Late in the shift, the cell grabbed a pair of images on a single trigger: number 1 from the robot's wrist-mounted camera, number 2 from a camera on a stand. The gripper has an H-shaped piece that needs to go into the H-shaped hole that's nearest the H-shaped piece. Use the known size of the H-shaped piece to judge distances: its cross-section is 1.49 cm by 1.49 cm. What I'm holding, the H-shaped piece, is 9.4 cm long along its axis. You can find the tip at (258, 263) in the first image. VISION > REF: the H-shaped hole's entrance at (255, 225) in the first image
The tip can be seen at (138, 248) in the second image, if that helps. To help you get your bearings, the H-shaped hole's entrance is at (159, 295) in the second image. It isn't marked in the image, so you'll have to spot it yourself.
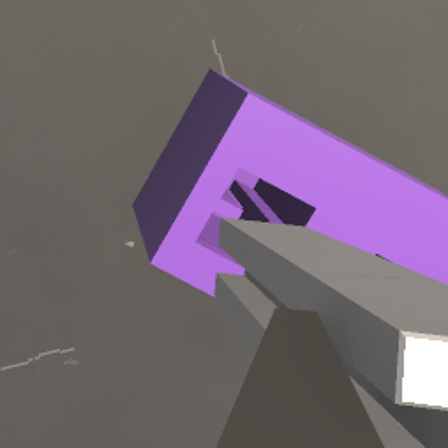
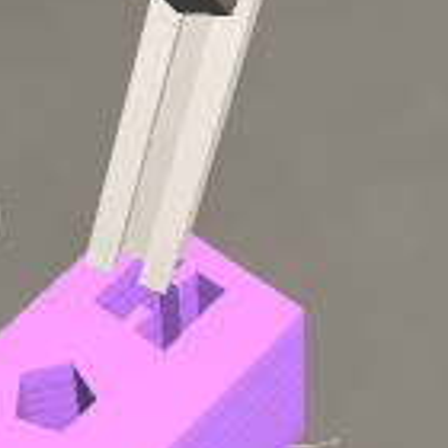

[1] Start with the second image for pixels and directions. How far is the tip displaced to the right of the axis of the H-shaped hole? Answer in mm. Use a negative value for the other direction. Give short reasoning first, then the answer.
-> Tip at (138, 248), H-shaped hole at (159, 295)
Gap along the axis ≈ 10.6 mm
Pushed straight in, it lands at (141, 284)
Its miss has a component of 16.9 px left
Scale that way ≈ 5.6 px/mm
Offset = 16.9 / 5.6 = 3.0 mm
Final answer: -3.0
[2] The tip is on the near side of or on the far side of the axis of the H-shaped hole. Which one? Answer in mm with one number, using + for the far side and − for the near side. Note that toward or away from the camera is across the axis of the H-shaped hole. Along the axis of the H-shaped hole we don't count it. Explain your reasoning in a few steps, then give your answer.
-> The second image: tip at (138, 248), H-shaped hole at (159, 295)
The first image: tip at (258, 263), H-shaped hole at (255, 225)
Let g be the gap along the axis, d the offset away from the second image's camera, and s the offset to the right in the second image
s ≈ -3.0 mm
In the second image it looks 8.4 mm out along the axis: 0.58 g + 0.81 d + 0.01 s = 8.4
In the first image it looks -3.7 mm across the axis (right is positive): -0.94 d + 0.35 s = -3.7
Solving: g = 10.6 mm, d = 2.8 mm
Final answer: 2.8
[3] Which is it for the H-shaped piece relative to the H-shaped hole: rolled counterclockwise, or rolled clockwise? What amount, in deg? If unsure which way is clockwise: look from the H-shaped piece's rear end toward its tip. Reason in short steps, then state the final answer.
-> Across its tip, its midline runs from (98, 233) to (177, 263)
Matched to the H-shaped hole, that would run from (106, 222) to (169, 274)
So it's rolled about 23° counterclockwise
Final answer: Counterclockwise, 23°
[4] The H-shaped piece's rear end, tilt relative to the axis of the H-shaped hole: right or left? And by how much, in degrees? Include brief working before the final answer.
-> Tip at (138, 248)
50 mm back along its center line: (190, 60)
If it were straight, that would be at (120, 60)
The difference has a component of 69.2 px right
At about 6.3 px/mm, that's 69.2 / 6.3 = 11.0 mm
Its rear end leans asin(11.0 / 50) = 13° that way, so its tip points left
Final answer: Right, 13°
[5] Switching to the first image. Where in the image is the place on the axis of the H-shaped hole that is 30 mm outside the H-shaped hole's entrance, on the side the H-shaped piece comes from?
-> (300, 284)
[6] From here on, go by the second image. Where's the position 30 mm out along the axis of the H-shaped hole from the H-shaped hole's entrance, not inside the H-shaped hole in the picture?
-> (150, 191)
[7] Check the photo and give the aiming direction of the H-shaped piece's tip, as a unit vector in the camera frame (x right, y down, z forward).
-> [-0.15, 0.67, 0.73]
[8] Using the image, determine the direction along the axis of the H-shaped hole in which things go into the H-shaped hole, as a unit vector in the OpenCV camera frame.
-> [0.07, 0.67, 0.74]
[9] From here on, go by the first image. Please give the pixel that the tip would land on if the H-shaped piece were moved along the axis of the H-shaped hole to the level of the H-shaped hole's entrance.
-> (245, 243)
